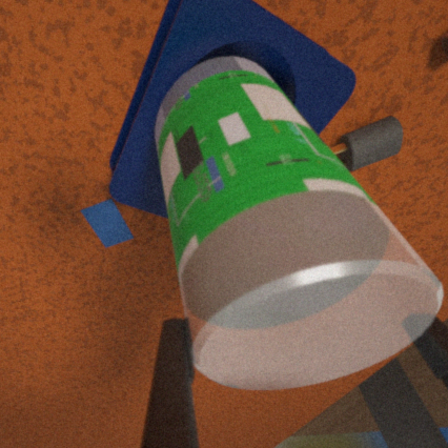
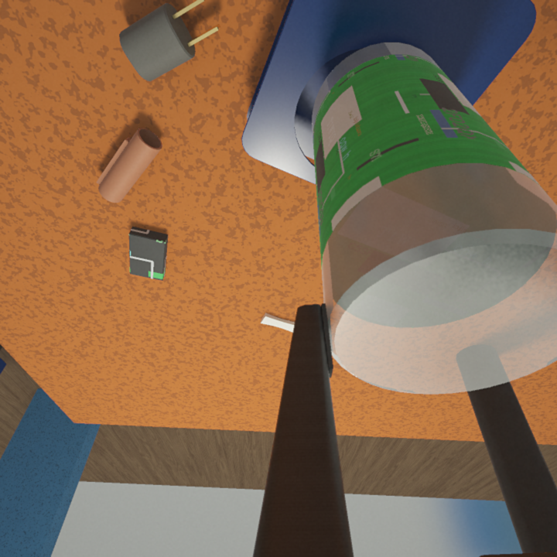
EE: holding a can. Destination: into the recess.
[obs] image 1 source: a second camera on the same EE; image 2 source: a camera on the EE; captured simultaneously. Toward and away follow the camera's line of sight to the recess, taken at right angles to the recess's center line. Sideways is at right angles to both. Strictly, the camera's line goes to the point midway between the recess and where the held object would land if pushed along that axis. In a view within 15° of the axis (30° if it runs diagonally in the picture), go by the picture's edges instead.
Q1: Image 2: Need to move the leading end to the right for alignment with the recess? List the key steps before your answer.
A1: Leading end at [376, 116], recess at [358, 121]
Gap along the axis ≈ 2.3 mm
Pushed straight in, it lands at [376, 114]
Its miss has a component of 18.8 px to the right
Scale that way ≈ 2.07 px/mm
Offset = 18.8 / 2.07 = 9.1 mm
Answer: No
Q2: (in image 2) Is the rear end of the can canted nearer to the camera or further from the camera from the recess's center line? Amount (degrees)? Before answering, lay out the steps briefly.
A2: If it were straight, the can would be seen about 25° from end-on
It's seen about 25° from end-on
Its rear end leans 25 - 25 = 0°
Answer: 0°
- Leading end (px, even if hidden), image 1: [215, 128]
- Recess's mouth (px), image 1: [230, 118]
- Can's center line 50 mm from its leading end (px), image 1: [237, 179]
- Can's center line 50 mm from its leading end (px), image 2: [395, 166]
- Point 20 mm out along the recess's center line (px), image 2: [363, 139]
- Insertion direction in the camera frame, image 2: [0.04, -0.72, 0.69]
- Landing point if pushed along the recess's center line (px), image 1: [214, 126]
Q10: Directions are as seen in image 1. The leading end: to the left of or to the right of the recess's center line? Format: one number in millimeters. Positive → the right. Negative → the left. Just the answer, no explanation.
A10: -9.0
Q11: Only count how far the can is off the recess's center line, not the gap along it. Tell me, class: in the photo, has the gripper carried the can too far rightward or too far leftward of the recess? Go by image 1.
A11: It has carried it too far leftward.
